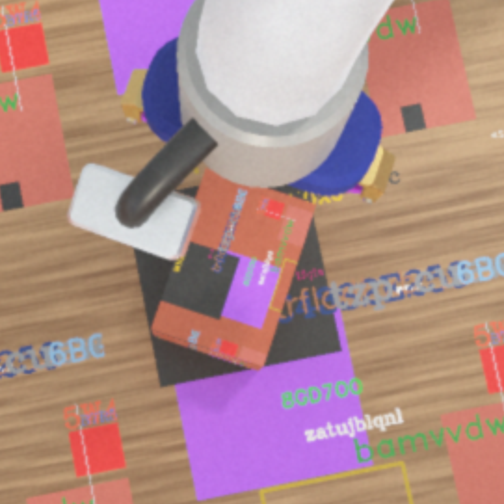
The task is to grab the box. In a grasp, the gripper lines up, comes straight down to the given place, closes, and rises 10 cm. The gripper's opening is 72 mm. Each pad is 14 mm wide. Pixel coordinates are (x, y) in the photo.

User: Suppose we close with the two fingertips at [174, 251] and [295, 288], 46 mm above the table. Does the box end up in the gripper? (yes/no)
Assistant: yes
